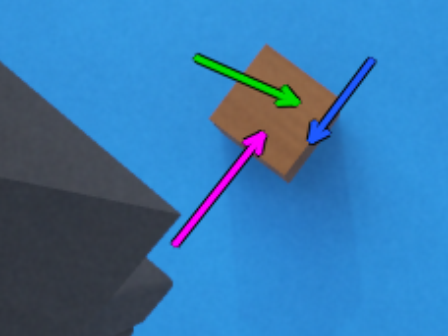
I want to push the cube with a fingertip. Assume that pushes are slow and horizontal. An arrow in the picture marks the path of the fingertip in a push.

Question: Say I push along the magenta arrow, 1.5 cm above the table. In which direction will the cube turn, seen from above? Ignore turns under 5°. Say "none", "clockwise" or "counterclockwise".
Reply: none
